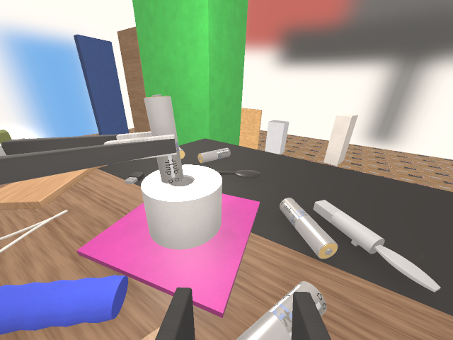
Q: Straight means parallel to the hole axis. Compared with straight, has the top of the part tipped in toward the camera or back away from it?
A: It has tipped 3 degrees back away from the camera.
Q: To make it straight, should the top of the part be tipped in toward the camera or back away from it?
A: It should be tipped 3 degrees in toward the camera.
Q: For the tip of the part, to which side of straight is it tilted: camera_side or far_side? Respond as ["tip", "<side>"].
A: ["tip", "camera_side"]
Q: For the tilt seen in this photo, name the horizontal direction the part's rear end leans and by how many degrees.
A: Left, 4°
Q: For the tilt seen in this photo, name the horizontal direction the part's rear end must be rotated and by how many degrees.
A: Right, 4°
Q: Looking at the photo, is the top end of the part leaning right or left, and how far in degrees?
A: Left, 4°
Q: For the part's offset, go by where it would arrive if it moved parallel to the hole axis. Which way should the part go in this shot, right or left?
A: It should go right.
